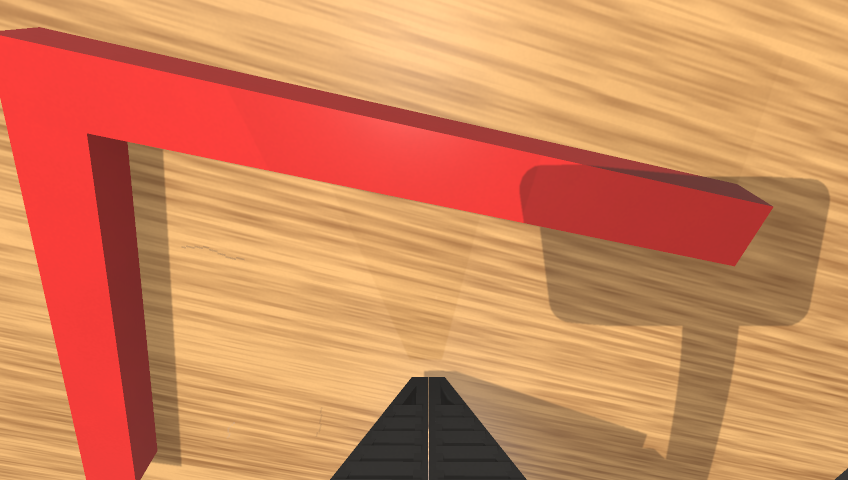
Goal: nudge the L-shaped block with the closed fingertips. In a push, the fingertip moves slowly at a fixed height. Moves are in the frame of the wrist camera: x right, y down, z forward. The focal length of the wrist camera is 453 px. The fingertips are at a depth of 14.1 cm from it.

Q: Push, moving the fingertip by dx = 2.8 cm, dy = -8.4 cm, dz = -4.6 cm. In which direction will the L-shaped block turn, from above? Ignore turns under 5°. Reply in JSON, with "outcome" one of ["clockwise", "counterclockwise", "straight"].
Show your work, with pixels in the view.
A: The push goes from (428, 392) to (564, 65).
In the view, it goes mostly up.
The center of mass is at (259, 238).
The push's line passes right of the center of mass.
Pushing up, right of the center of mass, turns it counterclockwise.
Answer: {"outcome": "counterclockwise"}
